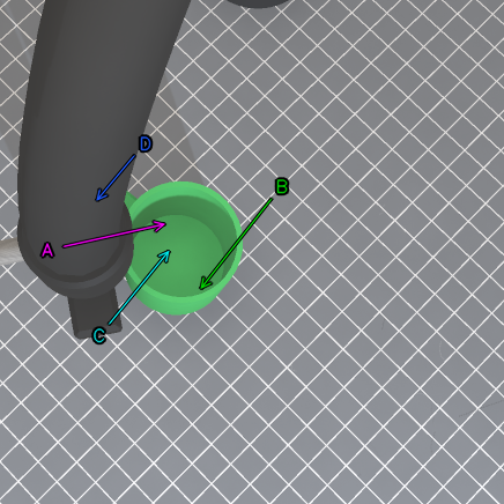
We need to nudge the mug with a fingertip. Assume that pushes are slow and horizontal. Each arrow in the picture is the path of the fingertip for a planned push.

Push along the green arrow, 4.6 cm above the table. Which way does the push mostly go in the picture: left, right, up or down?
down

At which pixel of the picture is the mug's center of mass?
(170, 248)

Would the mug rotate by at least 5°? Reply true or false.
true
